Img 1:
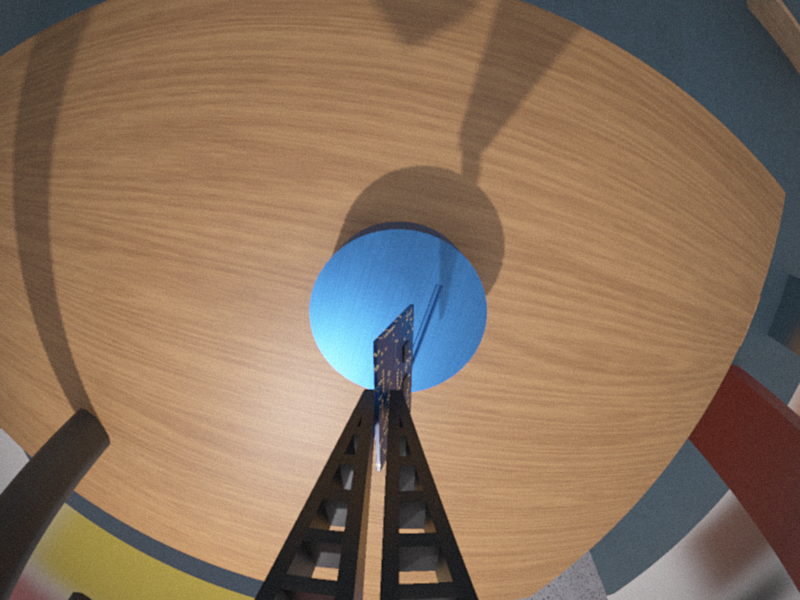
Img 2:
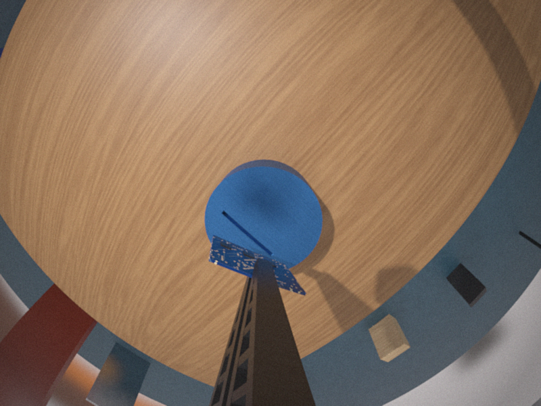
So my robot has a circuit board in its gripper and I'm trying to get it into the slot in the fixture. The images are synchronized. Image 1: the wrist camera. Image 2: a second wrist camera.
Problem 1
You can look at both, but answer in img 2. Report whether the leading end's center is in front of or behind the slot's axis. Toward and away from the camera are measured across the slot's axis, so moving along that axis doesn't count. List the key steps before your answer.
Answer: Img 2: leading end at [250, 251], slot at [247, 234]
Img 1: leading end at [410, 362], slot at [422, 332]
Let g be the gap along the axis, d the offset away from img 2's camera, and s the offset to the right in img 2
s ≈ 3.5 mm
In img 2 it looks 10.0 mm out along the axis: 0.48 g + 0.88 d - 0.02 s = 10.0
In img 1 it looks -6.3 mm across the axis (right is positive): 0.99 d - 0.14 s = -6.3
Solving: g = 31.7 mm, d = -5.9 mm
Answer: in front
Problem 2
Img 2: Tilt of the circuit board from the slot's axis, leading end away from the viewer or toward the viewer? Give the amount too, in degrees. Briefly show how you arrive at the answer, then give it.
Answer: Leading end at [250, 251]
20 mm back along its center line: [254, 263]
If it were straight, that would be at [247, 270]
The difference has a component of 7.4 px toward the viewer
At about 1.44 px/mm, that's 7.4 / 1.44 = 5.1 mm
Its rear end leans asin(5.1 / 20) = 15° that way, so its leading end points away from the viewer
Answer: 15 degrees away
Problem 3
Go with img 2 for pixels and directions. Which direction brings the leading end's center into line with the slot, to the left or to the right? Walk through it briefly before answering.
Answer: Leading end at [250, 251], slot at [247, 234]
Gap along the axis ≈ 31.6 mm
Pushed straight in, it lands at [253, 228]
Its miss has a component of 4.7 px to the right
Scale that way ≈ 1.32 px/mm
Offset = 4.7 / 1.32 = 3.6 mm
Answer: left
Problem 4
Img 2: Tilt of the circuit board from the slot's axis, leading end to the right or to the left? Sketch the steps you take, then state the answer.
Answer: Leading end at [250, 251]
20 mm back along its center line: [254, 263]
If it were straight, that would be at [247, 270]
The difference has a component of 5.9 px to the right
At about 1.83 px/mm, that's 5.9 / 1.83 = 3.2 mm
Its rear end leans asin(3.2 / 20) = 9° that way, so its leading end points to the left
Answer: left
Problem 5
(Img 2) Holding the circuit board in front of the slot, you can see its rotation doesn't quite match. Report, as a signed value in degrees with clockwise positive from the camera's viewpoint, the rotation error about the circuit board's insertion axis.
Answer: -18 degrees
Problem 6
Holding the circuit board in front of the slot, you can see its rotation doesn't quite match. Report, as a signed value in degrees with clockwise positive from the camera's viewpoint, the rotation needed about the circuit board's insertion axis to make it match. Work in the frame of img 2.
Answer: +18 degrees
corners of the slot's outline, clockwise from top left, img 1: [436, 285], [442, 286], [408, 373], [403, 372]
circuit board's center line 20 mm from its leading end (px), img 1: [396, 385]
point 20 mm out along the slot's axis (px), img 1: [424, 351]
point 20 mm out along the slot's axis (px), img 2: [245, 248]
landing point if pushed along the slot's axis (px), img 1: [409, 329]
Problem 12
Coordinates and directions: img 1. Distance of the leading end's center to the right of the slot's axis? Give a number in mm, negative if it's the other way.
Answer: -6.4
